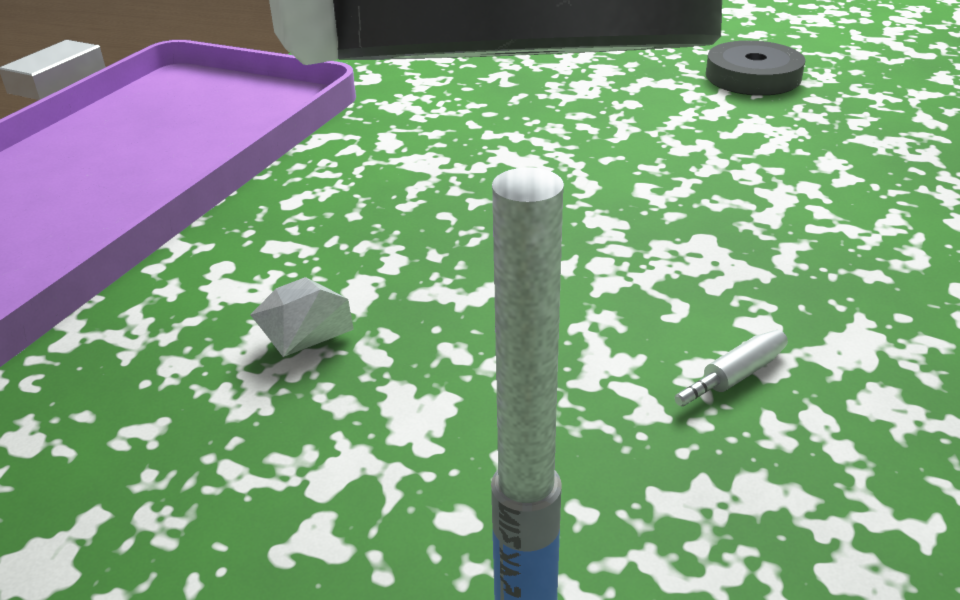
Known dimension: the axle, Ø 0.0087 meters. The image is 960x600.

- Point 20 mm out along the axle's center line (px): [528, 21]
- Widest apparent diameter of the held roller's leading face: 390 px
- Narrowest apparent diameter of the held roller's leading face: 9 px
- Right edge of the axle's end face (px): [563, 184]
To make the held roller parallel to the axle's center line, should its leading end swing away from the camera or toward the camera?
Away
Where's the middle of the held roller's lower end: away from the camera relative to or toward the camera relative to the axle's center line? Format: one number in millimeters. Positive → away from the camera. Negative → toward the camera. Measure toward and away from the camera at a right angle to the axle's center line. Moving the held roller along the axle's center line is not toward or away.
-2.9
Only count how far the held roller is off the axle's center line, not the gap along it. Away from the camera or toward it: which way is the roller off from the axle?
toward
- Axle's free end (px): [527, 184]
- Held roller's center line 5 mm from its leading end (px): [521, 4]
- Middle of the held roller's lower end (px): [522, 52]
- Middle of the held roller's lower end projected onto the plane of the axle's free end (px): [522, 195]
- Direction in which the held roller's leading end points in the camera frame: [0.04, 0.97, 0.25]
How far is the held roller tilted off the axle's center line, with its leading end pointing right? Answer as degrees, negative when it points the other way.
1.6
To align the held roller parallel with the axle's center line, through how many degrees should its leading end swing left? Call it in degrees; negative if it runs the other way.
1.6
